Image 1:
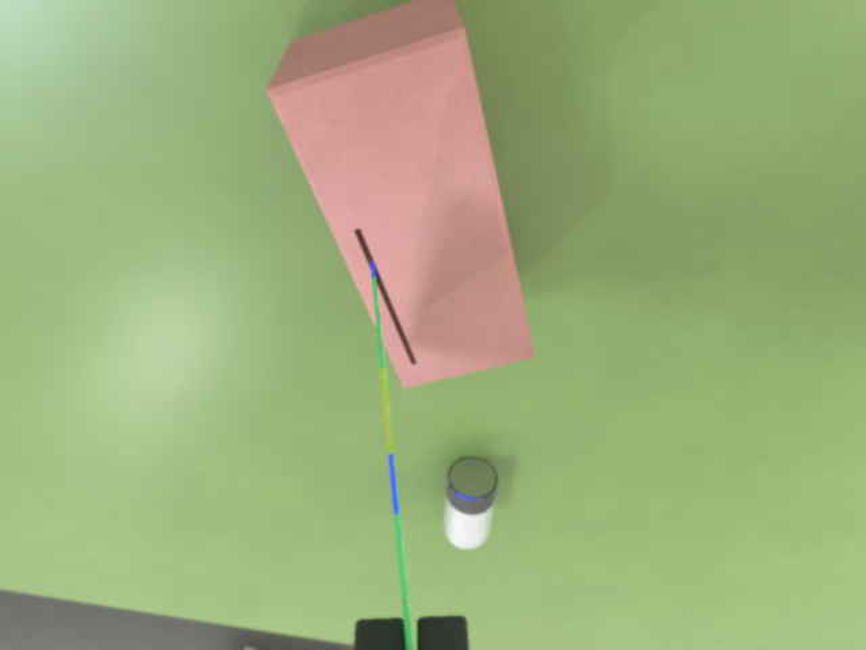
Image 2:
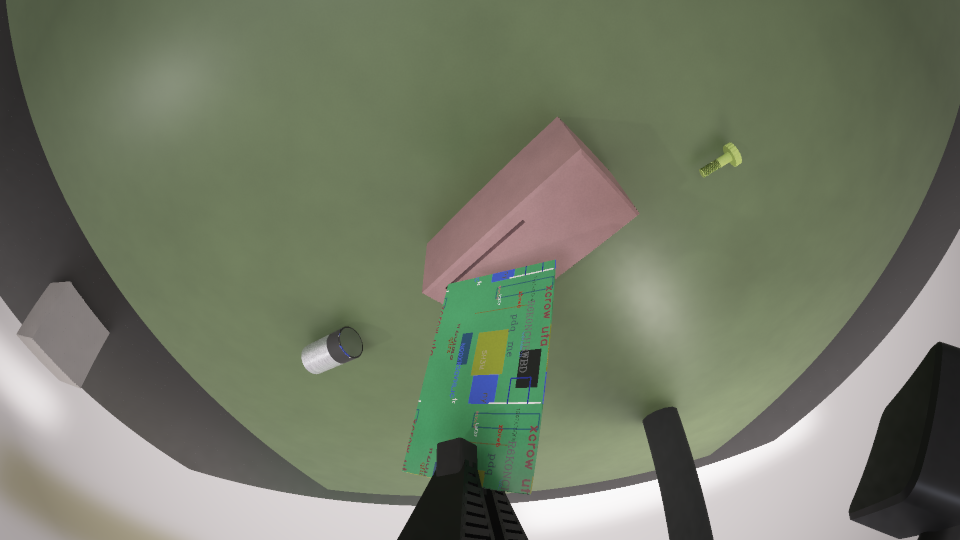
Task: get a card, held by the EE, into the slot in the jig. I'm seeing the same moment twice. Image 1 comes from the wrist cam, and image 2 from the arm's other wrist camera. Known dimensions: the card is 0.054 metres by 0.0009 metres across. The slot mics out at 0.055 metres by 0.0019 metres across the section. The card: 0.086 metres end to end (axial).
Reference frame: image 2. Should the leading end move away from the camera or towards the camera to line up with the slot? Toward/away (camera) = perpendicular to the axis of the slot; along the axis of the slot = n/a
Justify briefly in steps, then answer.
Image 2: leading end at [497, 273], slot at [482, 257]
Image 1: leading end at [379, 322], slot at [388, 303]
Let g be the gap along the axis, d the offset away from image 2's camera, and s the offset to the right in image 2
s ≈ 6.2 mm
In image 2 it looks 7.2 mm out along the axis: 0.65 g + 0.76 d - 0.02 s = 7.2
In image 1 it looks -2.6 mm across the axis (right is positive): 0.91 d + 0.41 s = -2.6
Solving: g = 17.9 mm, d = -5.7 mm
So: Away
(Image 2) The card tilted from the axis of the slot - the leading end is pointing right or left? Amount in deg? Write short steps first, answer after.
Leading end at [497, 273]
50 mm back along its center line: [476, 386]
If it were straight, that would be at [509, 374]
The difference has a component of 34.0 px left
At about 2.88 px/mm, that's 34.0 / 2.88 = 11.8 mm
Its rear end leans asin(11.8 / 50) = 14° that way, so its leading end points right
So: 14 deg right
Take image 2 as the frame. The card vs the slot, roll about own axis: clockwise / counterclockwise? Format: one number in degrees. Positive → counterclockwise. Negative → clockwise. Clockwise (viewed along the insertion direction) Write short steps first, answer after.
Across its leading end, its midline runs from [451, 283] to [552, 260]
Matched to the slot, that would run from [461, 290] to [543, 251]
So it's rolled about 15° clockwise
So: -15
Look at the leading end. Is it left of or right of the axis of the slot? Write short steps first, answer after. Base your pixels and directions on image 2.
Leading end at [497, 273], slot at [482, 257]
Gap along the axis ≈ 17.9 mm
Pushed straight in, it lands at [494, 246]
Its miss has a component of 13.1 px right
Scale that way ≈ 2.13 px/mm
Offset = 13.1 / 2.13 = 6.2 mm
So: Right
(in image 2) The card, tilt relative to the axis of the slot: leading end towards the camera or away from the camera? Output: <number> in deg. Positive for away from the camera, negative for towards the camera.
-12
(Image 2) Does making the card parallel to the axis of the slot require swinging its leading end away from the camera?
Yes
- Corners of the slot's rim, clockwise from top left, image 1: [354, 231], [360, 229], [416, 362], [411, 364]
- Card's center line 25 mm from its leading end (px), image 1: [387, 407]
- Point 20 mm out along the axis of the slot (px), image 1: [388, 348]
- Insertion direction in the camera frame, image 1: [-0.06, -0.65, 0.75]
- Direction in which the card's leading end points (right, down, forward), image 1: [-0.13, -0.85, 0.51]
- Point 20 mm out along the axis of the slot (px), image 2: [484, 287]
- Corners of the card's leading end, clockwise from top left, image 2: [450, 283], [552, 259], [553, 261], [451, 284]
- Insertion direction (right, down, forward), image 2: [-0.05, -0.67, 0.74]
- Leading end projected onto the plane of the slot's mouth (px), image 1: [380, 282]
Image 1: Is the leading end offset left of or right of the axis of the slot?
Left
